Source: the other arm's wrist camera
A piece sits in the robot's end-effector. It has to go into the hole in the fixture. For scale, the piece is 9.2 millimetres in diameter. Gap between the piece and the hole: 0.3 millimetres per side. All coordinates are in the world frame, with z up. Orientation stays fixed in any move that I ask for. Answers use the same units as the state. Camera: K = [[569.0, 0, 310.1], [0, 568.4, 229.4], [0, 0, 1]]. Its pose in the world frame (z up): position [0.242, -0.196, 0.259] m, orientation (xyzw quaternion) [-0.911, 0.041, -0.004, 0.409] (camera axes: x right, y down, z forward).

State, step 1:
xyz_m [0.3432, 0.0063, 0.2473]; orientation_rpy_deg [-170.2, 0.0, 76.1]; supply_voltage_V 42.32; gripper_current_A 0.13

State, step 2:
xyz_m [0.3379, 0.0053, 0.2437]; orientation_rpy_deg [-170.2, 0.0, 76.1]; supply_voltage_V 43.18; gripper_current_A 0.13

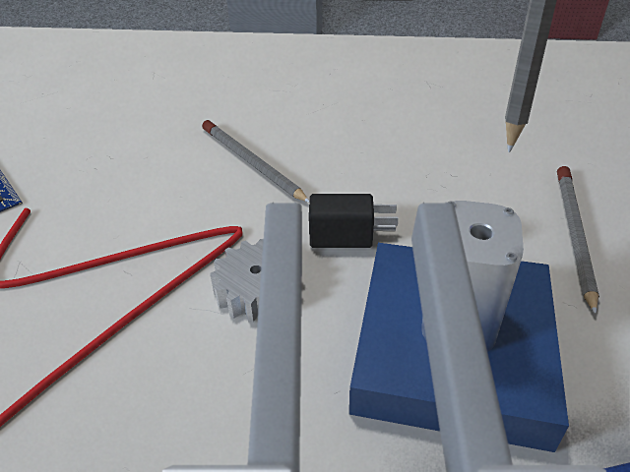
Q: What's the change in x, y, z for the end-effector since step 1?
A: [-0.0053, -0.0010, -0.0036]
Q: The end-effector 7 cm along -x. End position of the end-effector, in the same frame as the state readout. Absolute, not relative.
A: [0.2679, 0.0053, 0.2437]
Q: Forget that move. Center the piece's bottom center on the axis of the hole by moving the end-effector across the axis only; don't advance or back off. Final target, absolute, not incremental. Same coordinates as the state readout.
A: [0.3347, 0.0062, 0.2437]
